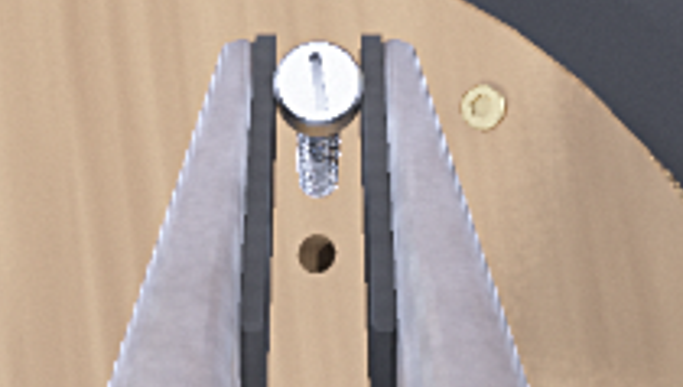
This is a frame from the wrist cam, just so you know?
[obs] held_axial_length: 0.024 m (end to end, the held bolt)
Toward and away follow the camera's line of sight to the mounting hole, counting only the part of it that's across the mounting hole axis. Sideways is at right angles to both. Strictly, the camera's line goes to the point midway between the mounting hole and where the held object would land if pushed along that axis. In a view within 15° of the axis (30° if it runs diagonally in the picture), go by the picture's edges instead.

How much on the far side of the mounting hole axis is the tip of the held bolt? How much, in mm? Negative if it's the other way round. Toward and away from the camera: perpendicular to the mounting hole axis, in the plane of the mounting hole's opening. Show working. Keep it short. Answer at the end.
Tip at (318, 179), mounting hole at (316, 253)
Gap along the axis ≈ 40.0 mm
Pushed straight in, it lands at (453, 248)
Its miss has a component of 122.3 px toward the camera
Scale that way ≈ 10.09 px/mm
Offset = 122.3 / 10.09 = 12.1 mm
Final answer: -12.1
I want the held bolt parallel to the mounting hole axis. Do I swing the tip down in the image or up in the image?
up
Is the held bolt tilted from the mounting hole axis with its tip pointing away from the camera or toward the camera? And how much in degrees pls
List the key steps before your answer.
Tip at (318, 179)
20 mm back along its center line: (318, 101)
If it were straight, that would be at (222, 130)
The difference has a component of 69.0 px toward the camera
At about 14.06 px/mm, that's 69.0 / 14.06 = 4.9 mm
Its back end leans asin(4.9 / 20) = 14° that way, so its tip points away from the camera
Final answer: away, 14°
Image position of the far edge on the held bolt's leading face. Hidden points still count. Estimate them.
(301, 170)
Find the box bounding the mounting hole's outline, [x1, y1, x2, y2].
[298, 234, 335, 273]
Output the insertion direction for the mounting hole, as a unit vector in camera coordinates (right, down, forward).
[0.31, 0.23, 0.92]
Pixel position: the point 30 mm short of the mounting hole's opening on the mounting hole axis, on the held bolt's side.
(201, 207)
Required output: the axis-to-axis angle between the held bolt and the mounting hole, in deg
19°
